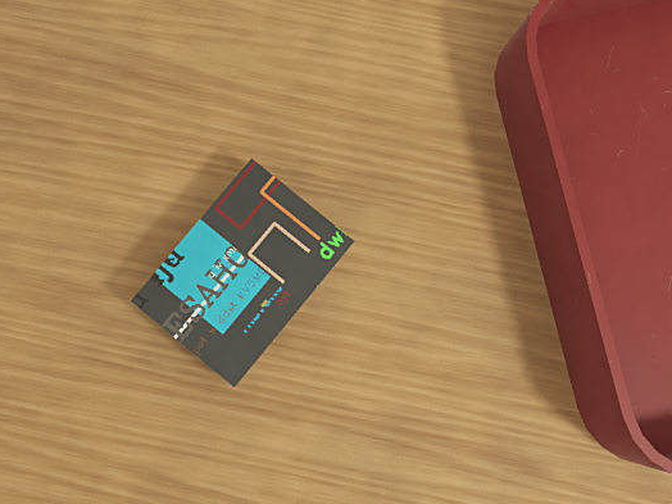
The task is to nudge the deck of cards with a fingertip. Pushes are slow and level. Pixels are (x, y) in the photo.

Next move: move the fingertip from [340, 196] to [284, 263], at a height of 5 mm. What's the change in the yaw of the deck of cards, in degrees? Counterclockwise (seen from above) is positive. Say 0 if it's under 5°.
-6
